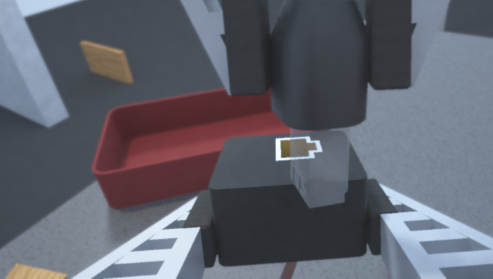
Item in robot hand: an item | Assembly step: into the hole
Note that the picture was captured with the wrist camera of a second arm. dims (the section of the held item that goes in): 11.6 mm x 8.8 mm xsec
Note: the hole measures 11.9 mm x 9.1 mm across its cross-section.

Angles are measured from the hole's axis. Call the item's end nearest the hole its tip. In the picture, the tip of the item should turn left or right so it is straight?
right

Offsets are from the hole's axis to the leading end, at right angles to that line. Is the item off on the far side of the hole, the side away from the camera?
No

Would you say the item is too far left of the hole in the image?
No

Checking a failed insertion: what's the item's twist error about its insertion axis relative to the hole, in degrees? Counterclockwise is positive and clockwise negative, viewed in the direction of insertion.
14°

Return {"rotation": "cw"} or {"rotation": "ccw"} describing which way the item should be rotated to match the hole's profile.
{"rotation": "cw"}
